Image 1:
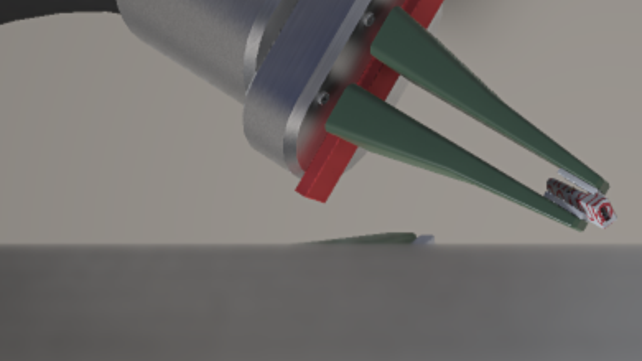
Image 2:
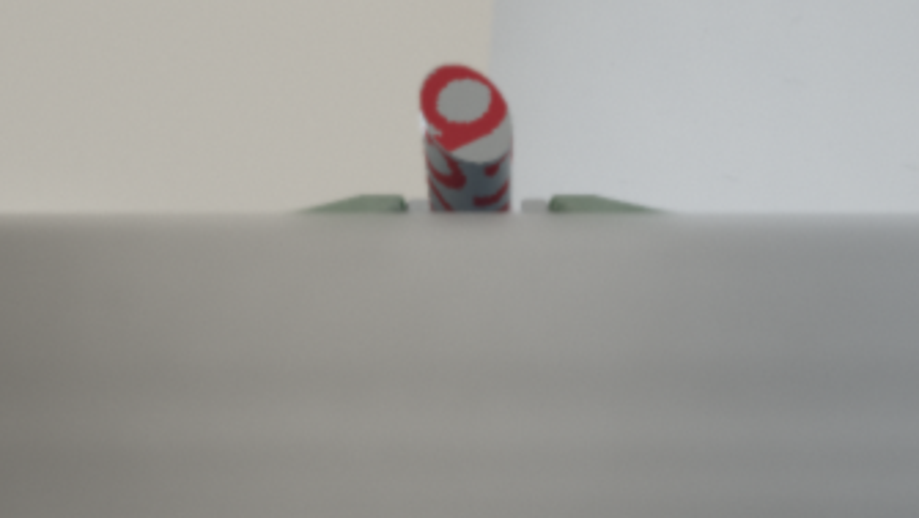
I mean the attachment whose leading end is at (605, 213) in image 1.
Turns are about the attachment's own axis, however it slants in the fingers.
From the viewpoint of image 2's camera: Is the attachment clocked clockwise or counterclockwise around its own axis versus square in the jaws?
Counterclockwise

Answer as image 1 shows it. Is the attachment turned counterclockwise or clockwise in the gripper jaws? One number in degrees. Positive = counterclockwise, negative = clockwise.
-27

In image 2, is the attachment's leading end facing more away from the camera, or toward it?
Away
